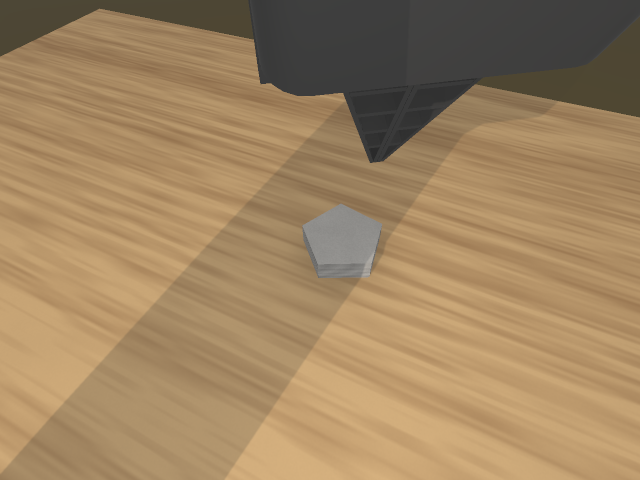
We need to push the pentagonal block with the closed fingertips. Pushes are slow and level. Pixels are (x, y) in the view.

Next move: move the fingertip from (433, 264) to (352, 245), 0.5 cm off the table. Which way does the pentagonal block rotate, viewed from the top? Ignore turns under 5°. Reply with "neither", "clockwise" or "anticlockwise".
neither
